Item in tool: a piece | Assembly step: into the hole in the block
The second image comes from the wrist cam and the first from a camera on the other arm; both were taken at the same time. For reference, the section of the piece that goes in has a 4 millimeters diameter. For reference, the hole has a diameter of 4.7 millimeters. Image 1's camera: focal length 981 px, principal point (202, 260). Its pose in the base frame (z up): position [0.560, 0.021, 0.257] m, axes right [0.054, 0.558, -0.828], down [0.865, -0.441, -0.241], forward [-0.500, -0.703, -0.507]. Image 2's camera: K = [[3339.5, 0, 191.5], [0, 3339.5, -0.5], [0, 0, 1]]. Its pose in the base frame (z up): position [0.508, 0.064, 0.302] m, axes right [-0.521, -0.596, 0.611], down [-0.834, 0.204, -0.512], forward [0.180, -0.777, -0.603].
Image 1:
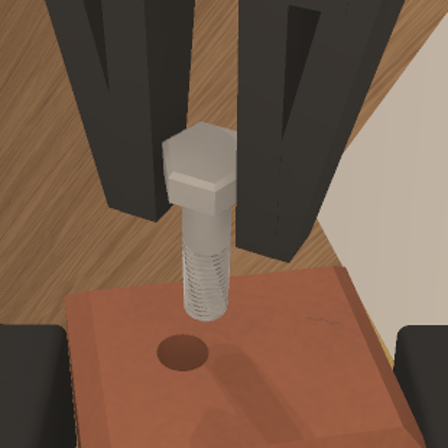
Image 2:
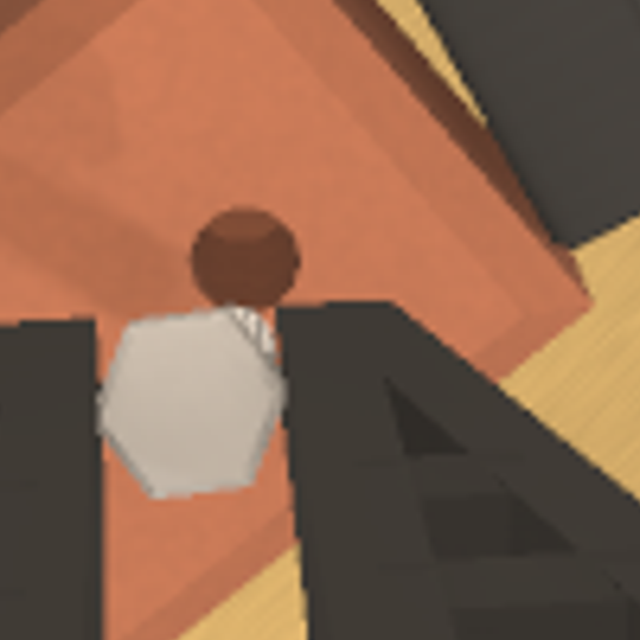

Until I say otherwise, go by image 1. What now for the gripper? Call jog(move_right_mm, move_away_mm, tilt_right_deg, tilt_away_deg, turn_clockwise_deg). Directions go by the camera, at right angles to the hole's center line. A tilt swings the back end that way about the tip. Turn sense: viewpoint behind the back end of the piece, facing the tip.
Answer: jog(-1.9, -2.1, 1, 13, 0)
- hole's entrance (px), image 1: (182, 352)
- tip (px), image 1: (205, 304)
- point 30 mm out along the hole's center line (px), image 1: (187, 47)
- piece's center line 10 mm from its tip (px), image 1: (206, 232)
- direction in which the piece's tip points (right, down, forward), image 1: [0.00, 0.61, 0.79]
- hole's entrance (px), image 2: (244, 260)
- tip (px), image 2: (230, 352)
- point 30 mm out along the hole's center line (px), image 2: (259, 507)
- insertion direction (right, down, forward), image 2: [0.00, -0.20, 0.98]
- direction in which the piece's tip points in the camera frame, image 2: [0.09, 0.00, 1.00]
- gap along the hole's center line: 3.9 mm
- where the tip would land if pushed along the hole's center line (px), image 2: (229, 324)
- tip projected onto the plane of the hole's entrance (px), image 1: (204, 336)
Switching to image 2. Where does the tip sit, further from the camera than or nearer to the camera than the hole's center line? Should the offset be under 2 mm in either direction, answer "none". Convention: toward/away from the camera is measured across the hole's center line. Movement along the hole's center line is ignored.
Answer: further
